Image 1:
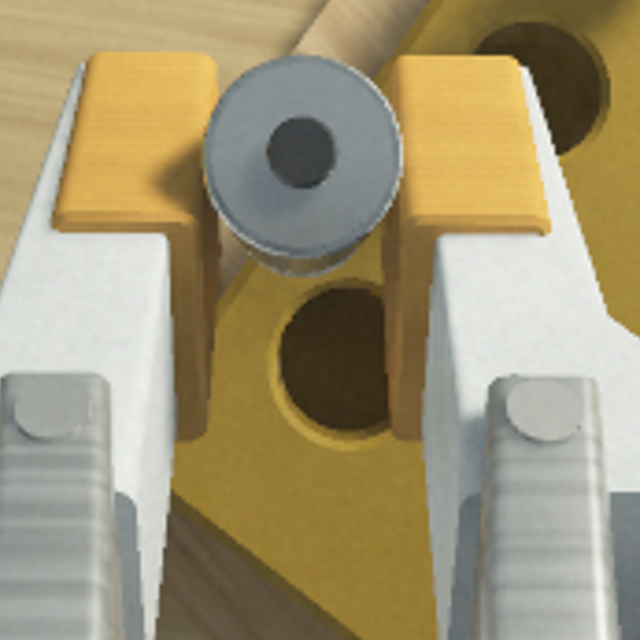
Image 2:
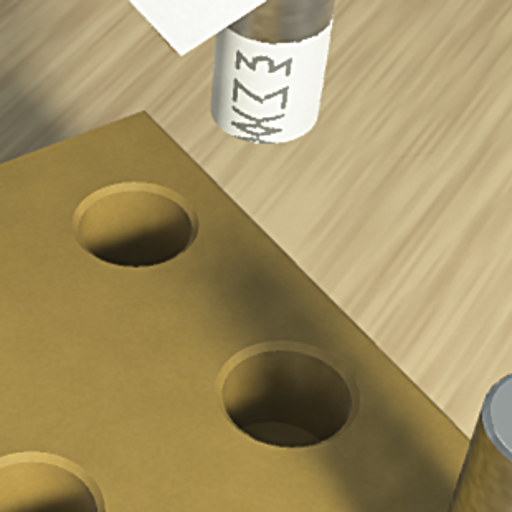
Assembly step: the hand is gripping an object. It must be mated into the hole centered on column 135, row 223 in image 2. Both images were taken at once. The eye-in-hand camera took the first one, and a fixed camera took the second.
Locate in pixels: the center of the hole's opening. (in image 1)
(349, 363)
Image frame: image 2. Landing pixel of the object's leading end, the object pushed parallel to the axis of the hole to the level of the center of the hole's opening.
(250, 230)
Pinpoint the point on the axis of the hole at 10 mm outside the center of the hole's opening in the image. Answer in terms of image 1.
(351, 366)
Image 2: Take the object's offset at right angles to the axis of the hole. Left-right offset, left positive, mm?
-16.8 mm
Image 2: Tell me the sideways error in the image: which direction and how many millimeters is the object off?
Right, 16.8 mm
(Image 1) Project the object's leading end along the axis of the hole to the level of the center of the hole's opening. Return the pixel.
(303, 218)
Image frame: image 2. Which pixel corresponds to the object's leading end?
(263, 111)
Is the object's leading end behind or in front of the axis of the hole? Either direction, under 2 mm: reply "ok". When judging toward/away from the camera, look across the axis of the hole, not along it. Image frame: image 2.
ok
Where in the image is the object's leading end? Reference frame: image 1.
(301, 206)
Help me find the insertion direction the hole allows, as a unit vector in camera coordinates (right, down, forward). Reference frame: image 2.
[0.04, 0.65, 0.76]
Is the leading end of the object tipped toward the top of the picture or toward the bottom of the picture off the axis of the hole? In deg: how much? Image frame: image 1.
down, 0.3 deg
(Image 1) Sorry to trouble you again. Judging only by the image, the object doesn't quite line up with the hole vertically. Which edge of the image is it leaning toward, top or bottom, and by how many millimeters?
Top, 15.9 mm
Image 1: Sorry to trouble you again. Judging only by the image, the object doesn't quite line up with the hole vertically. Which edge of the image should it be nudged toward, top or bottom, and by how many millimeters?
Bottom, 15.9 mm
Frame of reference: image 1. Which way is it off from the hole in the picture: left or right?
Left
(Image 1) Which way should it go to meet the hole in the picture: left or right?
Right
